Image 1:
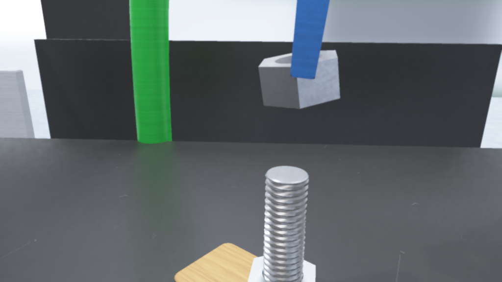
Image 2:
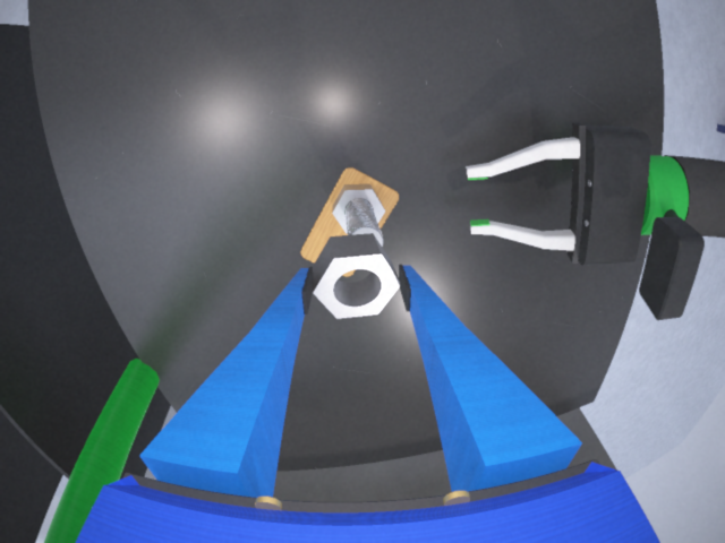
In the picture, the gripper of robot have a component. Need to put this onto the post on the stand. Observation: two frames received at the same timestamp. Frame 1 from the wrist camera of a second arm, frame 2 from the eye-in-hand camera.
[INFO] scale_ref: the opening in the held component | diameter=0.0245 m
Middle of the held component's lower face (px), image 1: (301, 96)
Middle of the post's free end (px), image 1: (287, 173)
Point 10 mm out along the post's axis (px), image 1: (288, 156)
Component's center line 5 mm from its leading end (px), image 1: (300, 87)
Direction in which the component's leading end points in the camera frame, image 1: [0.15, 0.92, 0.36]
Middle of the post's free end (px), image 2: (366, 243)
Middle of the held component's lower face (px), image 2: (351, 265)
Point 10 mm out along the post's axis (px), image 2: (367, 249)
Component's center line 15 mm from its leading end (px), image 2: (356, 282)
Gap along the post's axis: 40.4 mm
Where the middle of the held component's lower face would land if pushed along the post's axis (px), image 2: (348, 236)
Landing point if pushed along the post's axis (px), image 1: (298, 166)
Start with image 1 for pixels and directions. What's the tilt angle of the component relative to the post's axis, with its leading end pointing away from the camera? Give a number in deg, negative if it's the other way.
5
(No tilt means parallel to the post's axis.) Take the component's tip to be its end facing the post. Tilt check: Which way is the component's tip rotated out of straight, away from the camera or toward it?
The tip is rotated 5° away from the camera.
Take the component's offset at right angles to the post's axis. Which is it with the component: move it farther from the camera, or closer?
Move it closer to the camera, 11.3 mm.
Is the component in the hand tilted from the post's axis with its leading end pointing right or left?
Right
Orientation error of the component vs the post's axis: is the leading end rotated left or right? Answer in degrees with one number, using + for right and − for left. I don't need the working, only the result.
8
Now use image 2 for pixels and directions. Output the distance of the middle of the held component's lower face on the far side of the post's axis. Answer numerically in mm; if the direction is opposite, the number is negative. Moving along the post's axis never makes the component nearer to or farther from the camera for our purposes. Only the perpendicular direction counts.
-6.9
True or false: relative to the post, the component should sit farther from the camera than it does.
True
